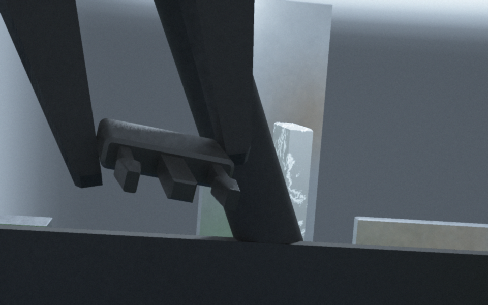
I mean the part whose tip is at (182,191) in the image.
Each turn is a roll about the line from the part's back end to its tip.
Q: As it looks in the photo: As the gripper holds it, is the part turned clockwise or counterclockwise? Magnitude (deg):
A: Clockwise, 19°
